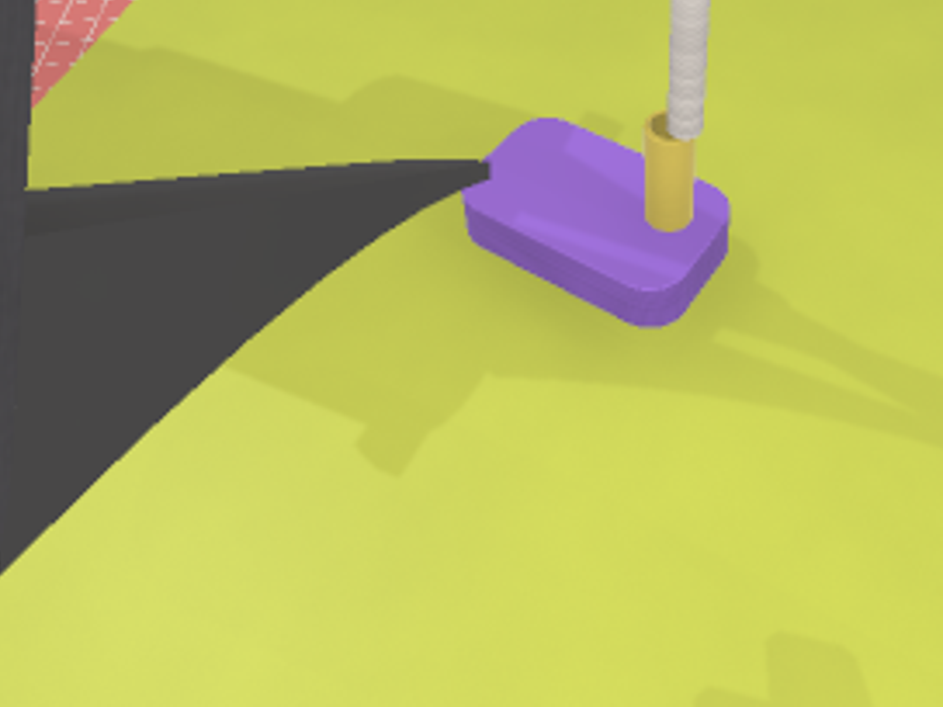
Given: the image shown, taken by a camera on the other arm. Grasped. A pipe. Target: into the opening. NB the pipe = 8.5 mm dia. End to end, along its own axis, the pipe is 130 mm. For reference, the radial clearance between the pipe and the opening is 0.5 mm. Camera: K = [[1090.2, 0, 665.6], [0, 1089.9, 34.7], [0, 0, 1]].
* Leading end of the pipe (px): (685, 127)
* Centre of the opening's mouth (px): (669, 124)
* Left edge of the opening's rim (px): (650, 124)
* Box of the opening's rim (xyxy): [650, 111, 689, 138]
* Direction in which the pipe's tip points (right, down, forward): [-0.02, 0.80, 0.60]
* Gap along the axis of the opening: 1.3 mm
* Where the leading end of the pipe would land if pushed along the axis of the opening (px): (684, 131)
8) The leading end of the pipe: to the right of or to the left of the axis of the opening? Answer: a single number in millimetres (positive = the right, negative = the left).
+3.6
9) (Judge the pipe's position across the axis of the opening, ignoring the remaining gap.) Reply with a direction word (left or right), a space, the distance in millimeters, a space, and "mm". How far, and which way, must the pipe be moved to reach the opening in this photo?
left 3.6 mm
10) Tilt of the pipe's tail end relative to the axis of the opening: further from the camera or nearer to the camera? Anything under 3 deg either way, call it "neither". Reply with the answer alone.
neither
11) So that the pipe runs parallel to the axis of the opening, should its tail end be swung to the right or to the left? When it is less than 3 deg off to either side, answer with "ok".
ok
